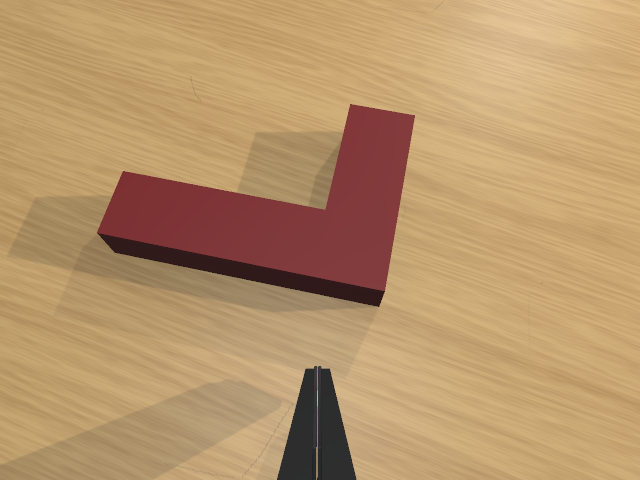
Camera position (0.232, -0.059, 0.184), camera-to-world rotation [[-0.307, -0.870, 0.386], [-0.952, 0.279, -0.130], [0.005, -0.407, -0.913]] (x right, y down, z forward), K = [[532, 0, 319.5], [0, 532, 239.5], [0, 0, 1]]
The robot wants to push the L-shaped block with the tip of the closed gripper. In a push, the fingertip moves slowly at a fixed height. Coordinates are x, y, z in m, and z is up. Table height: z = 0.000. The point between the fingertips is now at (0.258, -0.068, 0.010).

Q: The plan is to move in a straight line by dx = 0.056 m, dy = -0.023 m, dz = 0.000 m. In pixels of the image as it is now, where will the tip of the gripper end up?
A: (330, 213)

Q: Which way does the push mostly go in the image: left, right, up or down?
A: up

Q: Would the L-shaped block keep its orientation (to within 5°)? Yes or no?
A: No

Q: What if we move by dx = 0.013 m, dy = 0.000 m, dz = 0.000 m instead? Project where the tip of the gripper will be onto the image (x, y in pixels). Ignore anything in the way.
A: (305, 342)
